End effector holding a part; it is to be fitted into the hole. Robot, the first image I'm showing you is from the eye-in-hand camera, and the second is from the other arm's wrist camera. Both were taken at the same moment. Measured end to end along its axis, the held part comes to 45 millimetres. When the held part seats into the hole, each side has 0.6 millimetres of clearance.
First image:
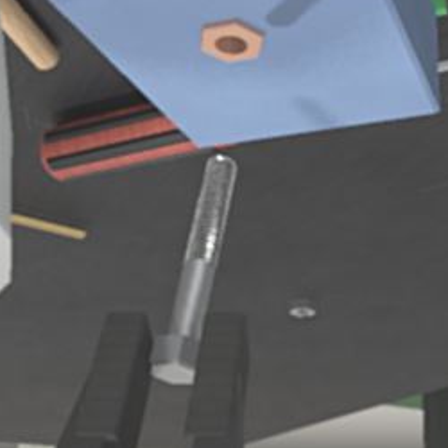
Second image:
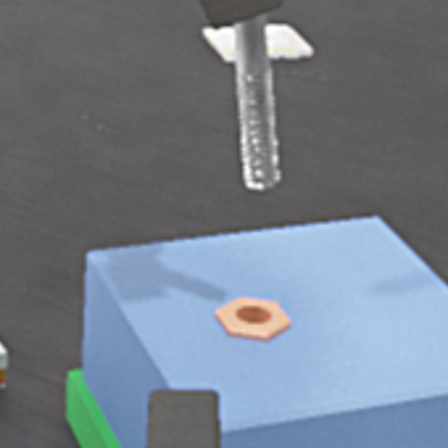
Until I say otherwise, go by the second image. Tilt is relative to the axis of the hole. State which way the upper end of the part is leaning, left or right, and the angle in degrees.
Left, 8 degrees
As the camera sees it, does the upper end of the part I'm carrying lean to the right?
No
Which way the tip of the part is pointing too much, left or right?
It points too much to the right.
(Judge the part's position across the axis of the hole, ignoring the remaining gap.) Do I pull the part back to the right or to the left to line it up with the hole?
right
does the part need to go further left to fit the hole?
no
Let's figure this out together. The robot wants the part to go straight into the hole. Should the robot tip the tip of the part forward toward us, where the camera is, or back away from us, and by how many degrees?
Forward toward us, 7 degrees.
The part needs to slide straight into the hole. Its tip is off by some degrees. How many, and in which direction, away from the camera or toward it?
7 degrees, away from the camera.
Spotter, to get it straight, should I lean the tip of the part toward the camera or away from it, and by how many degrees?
Toward the camera, 7°
